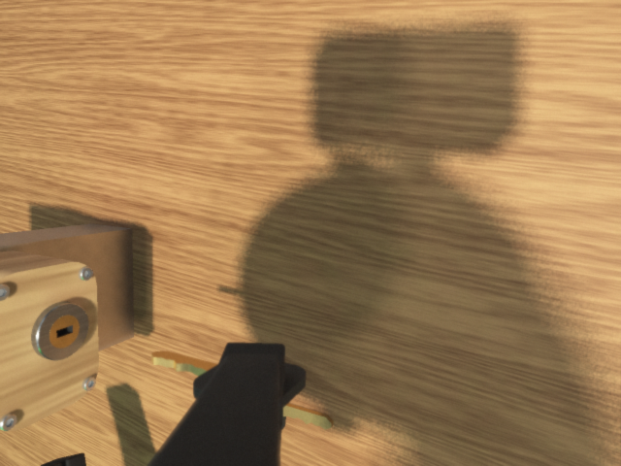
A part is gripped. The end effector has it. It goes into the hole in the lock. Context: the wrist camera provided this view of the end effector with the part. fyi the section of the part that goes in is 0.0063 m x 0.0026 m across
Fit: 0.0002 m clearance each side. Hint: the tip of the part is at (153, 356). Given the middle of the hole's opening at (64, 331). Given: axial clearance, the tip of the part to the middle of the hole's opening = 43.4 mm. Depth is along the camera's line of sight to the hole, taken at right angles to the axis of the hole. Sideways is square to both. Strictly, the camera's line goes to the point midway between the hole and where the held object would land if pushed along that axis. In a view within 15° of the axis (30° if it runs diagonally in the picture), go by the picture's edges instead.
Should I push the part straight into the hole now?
Yes. It's lined up and straight, so push it straight in.
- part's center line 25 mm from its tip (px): (214, 372)
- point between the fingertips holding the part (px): (255, 377)
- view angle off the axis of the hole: 40°
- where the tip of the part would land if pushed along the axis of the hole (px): (64, 331)
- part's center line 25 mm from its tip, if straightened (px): (214, 372)
